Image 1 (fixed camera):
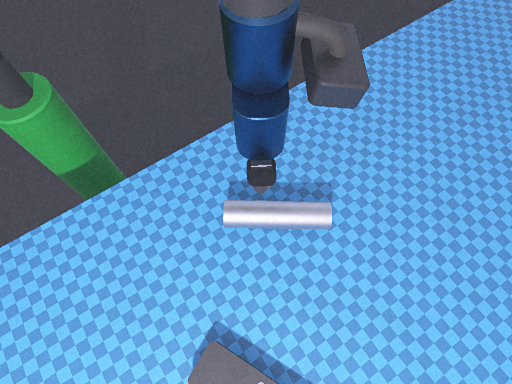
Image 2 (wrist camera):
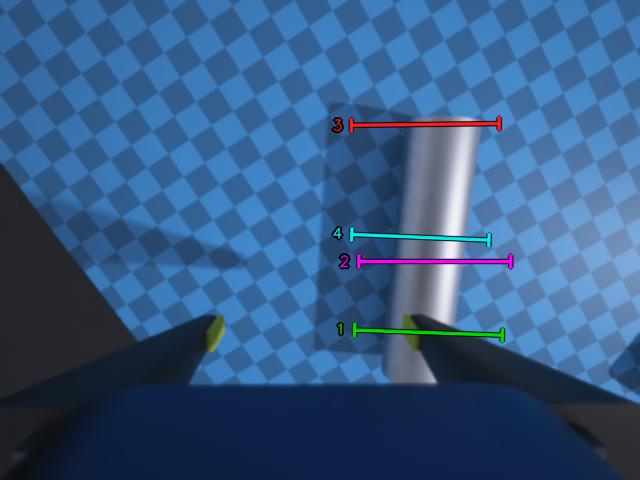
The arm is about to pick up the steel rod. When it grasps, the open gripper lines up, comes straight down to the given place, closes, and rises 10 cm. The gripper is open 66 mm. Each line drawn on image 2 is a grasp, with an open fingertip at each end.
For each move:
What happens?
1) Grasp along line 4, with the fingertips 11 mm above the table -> It's held firmly, and lifts cleanly.
